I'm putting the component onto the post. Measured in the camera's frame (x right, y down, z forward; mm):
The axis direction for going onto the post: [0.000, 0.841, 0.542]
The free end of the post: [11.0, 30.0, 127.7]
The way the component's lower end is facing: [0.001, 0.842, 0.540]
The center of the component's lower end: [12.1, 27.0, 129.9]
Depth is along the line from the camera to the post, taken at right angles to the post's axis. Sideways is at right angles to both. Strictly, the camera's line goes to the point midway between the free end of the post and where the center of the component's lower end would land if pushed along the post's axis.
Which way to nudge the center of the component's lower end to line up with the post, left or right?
Left

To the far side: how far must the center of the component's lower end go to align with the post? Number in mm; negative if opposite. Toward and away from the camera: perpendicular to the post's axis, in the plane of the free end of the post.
-4

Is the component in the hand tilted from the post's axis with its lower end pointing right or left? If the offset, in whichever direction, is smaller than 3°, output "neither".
neither
